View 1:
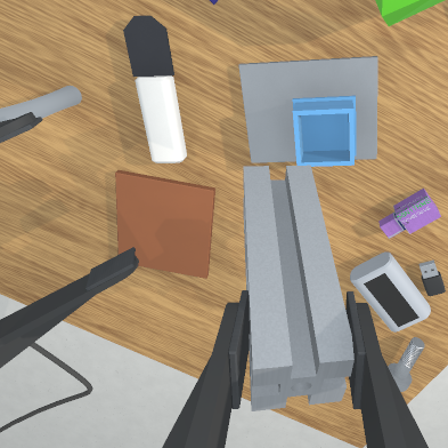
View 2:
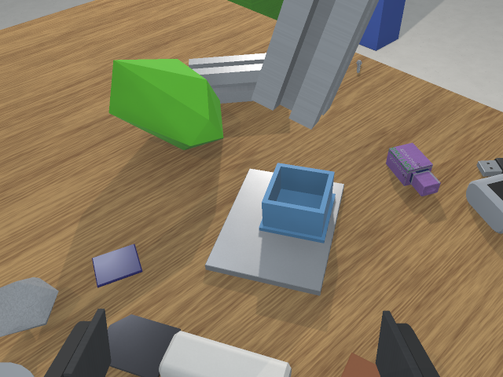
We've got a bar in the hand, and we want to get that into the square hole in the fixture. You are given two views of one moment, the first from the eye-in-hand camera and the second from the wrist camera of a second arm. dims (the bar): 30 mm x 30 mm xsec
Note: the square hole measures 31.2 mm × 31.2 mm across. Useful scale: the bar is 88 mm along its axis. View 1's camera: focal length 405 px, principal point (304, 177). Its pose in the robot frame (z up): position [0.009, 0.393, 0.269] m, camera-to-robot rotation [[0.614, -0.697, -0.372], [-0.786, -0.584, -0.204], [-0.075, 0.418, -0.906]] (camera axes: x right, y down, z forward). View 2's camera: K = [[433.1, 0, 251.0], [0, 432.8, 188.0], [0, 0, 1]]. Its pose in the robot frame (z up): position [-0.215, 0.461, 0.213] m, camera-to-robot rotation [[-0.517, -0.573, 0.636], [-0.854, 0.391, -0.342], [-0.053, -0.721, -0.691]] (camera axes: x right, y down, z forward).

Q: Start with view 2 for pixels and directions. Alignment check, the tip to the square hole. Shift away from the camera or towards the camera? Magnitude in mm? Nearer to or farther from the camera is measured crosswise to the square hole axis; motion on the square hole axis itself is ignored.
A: 19.9 mm away
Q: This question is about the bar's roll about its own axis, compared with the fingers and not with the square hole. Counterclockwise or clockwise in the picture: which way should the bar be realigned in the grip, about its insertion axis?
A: counterclockwise
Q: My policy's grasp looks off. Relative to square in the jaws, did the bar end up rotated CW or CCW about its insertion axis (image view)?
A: CW
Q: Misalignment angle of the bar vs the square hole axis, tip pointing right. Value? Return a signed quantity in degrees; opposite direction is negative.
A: -19.1
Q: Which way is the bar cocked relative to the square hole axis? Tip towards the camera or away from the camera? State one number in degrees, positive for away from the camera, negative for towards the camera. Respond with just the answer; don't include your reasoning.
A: -7.8
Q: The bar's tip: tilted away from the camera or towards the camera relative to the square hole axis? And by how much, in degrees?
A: 7.8° towards
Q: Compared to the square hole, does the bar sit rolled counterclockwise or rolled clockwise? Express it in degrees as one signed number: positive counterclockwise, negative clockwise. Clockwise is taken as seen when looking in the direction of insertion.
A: -8.9
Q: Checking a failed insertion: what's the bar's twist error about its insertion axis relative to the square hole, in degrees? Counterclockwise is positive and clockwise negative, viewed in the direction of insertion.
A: -8.9°
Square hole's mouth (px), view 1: (324, 138)
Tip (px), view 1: (275, 190)
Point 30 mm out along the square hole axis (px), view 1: (322, 156)
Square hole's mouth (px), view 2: (299, 186)
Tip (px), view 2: (292, 104)
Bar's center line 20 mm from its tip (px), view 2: (307, 64)
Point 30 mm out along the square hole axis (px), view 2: (300, 148)
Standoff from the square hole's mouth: 71.9 mm
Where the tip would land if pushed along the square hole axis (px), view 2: (290, 210)
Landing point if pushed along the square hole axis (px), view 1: (291, 139)
